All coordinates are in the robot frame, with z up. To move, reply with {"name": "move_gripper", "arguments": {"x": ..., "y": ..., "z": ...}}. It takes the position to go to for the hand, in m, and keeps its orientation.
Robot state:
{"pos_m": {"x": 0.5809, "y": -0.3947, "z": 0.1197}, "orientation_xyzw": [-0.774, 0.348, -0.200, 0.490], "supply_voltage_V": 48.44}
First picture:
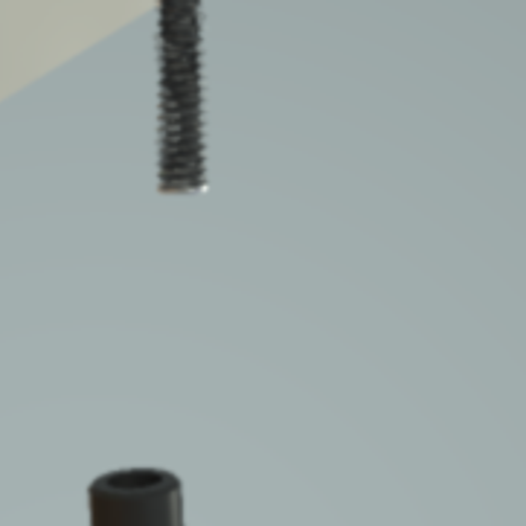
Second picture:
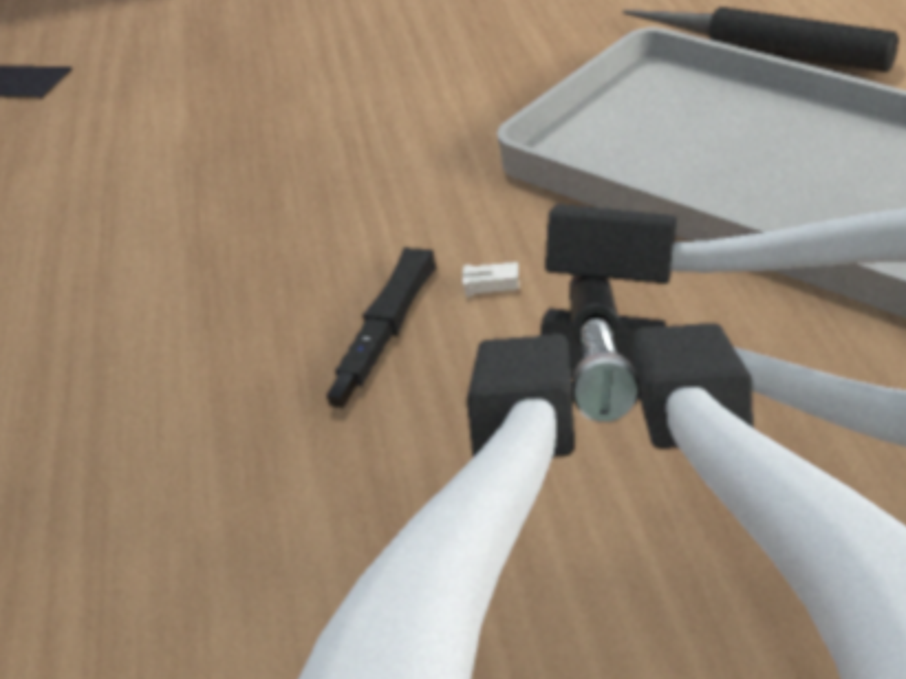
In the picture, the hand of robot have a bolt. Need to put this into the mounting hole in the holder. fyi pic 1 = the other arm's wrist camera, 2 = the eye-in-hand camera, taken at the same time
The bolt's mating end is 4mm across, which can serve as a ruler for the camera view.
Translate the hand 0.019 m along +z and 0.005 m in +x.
{"name": "move_gripper", "arguments": {"x": 0.5859, "y": -0.3947, "z": 0.1387}}
